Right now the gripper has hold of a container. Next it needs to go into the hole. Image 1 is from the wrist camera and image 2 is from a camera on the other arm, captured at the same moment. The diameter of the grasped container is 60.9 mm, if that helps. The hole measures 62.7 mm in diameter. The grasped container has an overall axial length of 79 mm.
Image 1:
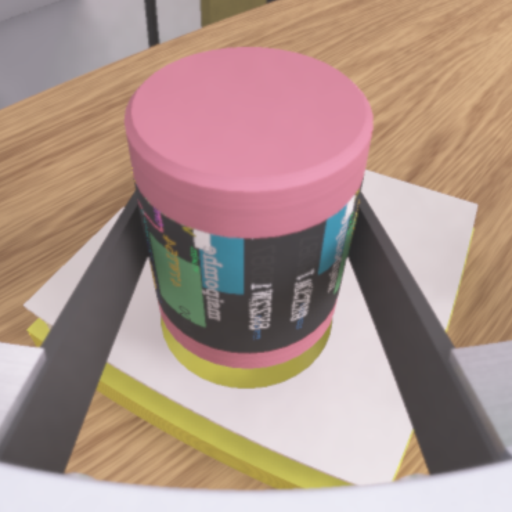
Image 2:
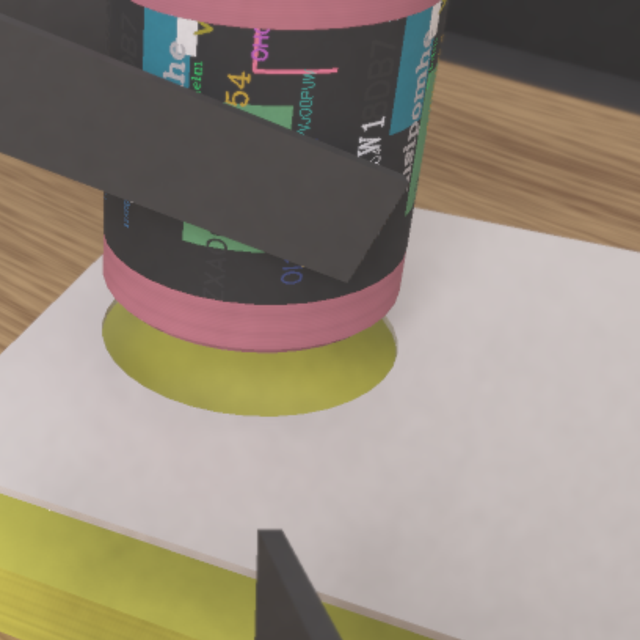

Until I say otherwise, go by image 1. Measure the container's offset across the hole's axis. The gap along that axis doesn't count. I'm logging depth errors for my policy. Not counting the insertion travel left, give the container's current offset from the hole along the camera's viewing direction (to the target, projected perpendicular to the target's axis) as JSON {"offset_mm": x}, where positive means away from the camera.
{"offset_mm": -0.9}
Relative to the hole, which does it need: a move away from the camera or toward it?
away
